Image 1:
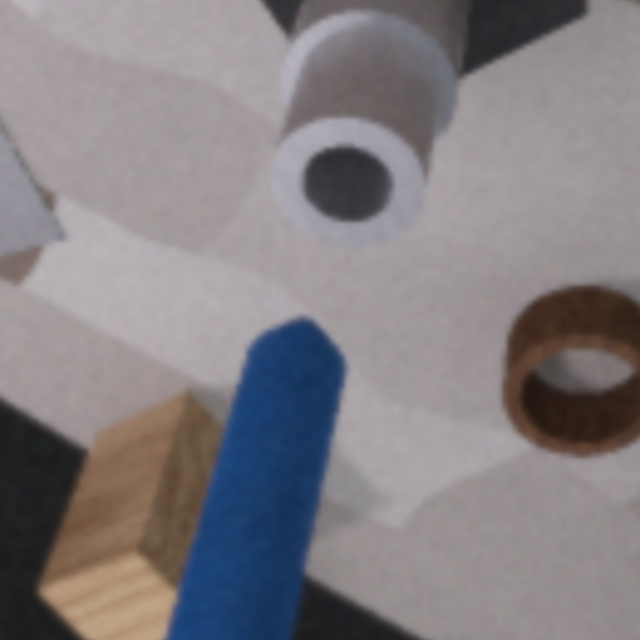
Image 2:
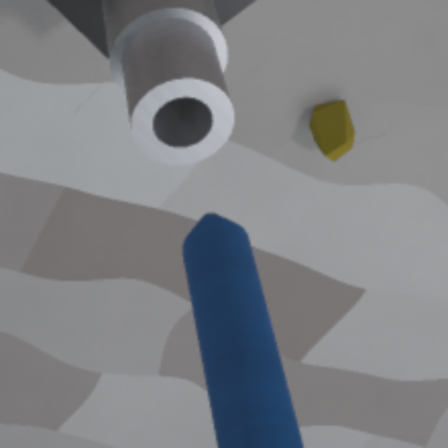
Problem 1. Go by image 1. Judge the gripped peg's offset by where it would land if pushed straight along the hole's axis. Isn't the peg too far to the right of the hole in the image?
No
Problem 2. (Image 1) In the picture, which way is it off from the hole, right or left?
left
